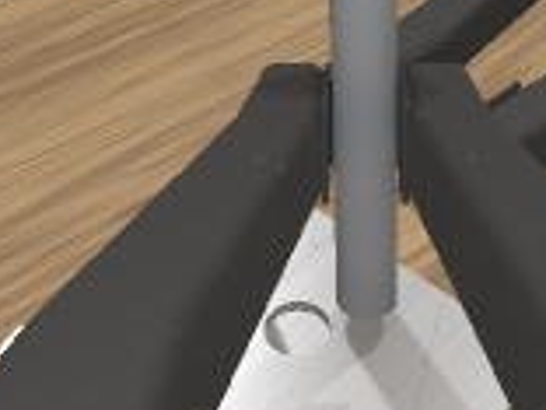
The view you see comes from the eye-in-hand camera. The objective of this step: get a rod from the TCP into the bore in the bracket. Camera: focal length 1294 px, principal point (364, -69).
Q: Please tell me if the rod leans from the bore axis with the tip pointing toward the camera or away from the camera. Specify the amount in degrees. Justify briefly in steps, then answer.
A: Tip at (367, 299)
50 mm back along its center line: (363, 9)
If it were straight, that would be at (367, 53)
The difference has a component of 51.3 px away from the camera
At about 4.48 px/mm, that's 51.3 / 4.48 = 11.5 mm
Its back end leans asin(11.5 / 50) = 13° that way, so its tip points toward the camera
=> Toward, 13°

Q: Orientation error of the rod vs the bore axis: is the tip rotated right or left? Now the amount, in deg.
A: 0°

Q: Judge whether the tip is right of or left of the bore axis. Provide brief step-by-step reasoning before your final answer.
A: Tip at (367, 299), bore at (296, 328)
Gap along the axis ≈ 3.7 mm
Pushed straight in, it lands at (367, 315)
Its miss has a component of 70.5 px right
Scale that way ≈ 6.32 px/mm
Offset = 70.5 / 6.32 = 11.2 mm
=> Right
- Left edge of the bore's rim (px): (263, 329)
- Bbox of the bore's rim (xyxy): [263, 301, 330, 355]
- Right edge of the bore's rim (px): (330, 327)
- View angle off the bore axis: 39°
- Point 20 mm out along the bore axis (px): (293, 239)
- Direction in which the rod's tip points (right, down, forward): [0.01, 0.93, 0.36]
